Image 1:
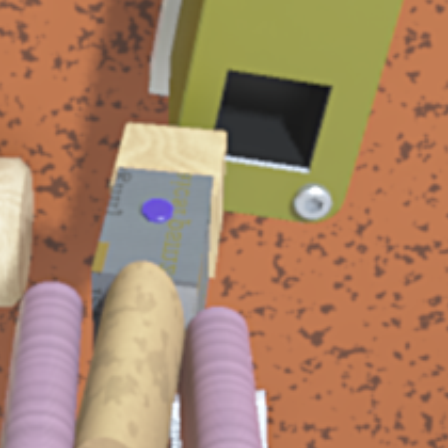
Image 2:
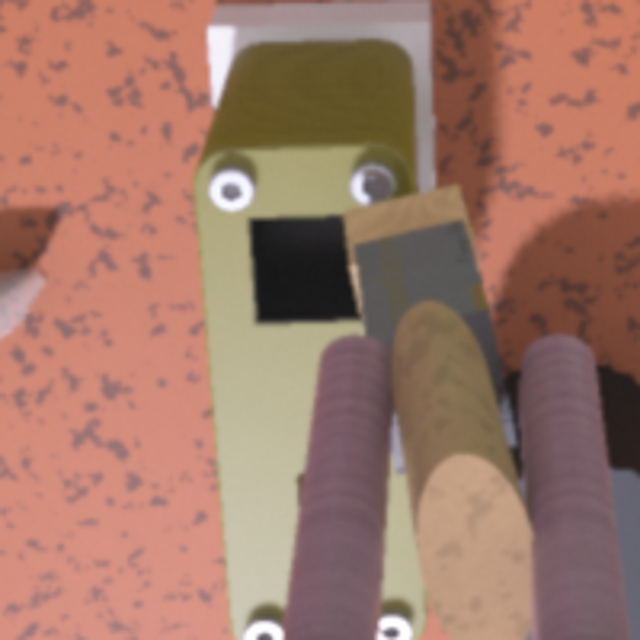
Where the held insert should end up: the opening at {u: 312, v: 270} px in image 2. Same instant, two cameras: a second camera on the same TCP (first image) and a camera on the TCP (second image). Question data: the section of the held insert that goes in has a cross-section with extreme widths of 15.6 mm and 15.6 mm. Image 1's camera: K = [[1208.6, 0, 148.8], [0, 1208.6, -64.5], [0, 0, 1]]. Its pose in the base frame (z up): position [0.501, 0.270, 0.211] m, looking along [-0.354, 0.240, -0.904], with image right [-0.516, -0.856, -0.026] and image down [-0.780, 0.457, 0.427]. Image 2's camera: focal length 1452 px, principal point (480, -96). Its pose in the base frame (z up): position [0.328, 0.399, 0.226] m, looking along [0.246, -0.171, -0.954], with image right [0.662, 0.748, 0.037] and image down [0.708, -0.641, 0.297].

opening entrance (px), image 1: (269, 121)
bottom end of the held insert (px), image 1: (176, 165)
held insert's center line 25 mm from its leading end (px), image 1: (154, 275)
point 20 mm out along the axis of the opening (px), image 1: (277, 199)
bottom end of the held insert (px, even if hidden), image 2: (411, 246)
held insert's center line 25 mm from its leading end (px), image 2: (432, 345)
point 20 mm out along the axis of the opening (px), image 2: (301, 355)
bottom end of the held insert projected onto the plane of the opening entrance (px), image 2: (411, 223)
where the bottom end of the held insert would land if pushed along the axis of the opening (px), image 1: (176, 142)

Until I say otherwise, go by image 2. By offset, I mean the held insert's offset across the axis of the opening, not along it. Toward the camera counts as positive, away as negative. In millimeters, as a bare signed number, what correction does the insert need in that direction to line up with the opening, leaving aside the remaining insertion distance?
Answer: -8

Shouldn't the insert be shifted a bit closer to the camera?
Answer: No

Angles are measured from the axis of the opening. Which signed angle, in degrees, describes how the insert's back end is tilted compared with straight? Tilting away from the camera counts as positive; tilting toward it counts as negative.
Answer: -4°

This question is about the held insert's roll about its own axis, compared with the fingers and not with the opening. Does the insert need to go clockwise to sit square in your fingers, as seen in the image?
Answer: Yes

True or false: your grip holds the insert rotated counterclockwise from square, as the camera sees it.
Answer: True

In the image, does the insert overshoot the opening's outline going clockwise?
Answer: No.

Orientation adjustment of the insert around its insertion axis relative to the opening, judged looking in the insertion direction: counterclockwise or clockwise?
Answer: clockwise

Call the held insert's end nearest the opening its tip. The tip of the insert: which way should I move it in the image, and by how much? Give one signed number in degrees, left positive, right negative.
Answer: -6°

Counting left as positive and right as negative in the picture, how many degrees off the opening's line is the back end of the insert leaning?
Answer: -6°
